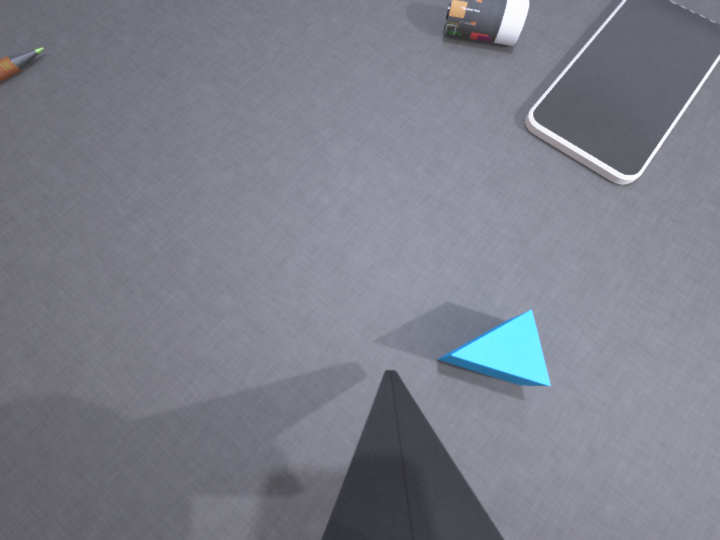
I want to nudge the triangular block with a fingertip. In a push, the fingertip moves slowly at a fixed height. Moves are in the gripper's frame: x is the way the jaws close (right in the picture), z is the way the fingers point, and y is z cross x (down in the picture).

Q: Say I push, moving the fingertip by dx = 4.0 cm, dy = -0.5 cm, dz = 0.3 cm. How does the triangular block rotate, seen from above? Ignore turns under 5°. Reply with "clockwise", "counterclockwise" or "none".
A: clockwise

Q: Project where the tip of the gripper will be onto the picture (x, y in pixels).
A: (472, 364)

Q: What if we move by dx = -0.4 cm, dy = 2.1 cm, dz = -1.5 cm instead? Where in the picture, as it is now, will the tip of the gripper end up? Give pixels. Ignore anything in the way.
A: (383, 433)

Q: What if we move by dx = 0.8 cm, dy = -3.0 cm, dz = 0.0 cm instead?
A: (409, 319)

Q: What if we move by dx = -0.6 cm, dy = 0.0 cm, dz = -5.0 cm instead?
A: (383, 462)

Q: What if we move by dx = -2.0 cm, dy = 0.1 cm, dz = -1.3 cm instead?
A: (348, 395)
